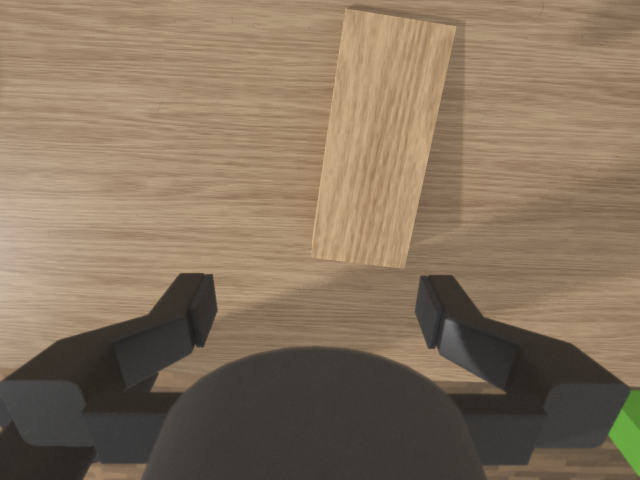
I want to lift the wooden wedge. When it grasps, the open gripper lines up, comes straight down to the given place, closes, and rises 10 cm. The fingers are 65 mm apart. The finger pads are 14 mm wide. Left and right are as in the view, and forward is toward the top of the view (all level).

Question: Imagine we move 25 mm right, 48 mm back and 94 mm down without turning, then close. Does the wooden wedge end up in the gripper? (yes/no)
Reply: no

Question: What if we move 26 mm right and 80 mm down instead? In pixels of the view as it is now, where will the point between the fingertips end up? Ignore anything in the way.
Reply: [368, 202]

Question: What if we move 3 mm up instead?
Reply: [317, 298]

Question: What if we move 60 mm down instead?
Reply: [317, 218]

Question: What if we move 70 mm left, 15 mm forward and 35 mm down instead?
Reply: [136, 209]
